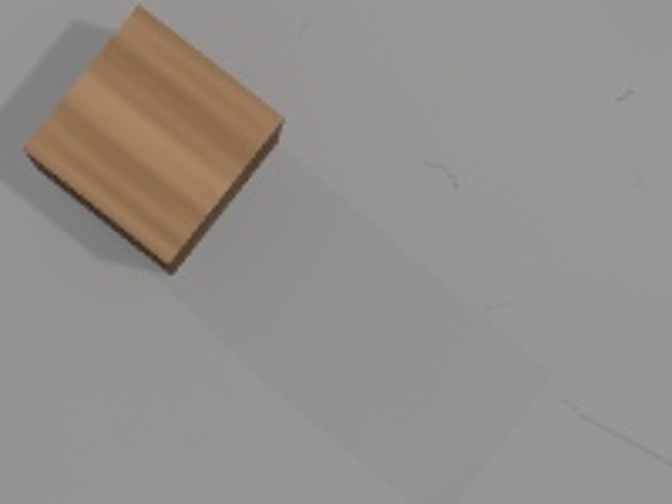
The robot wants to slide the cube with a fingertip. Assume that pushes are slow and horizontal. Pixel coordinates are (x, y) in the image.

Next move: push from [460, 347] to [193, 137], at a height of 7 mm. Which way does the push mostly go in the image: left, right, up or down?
left

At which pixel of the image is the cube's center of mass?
[156, 145]

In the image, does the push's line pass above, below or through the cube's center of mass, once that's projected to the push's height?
Above it

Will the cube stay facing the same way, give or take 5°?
No
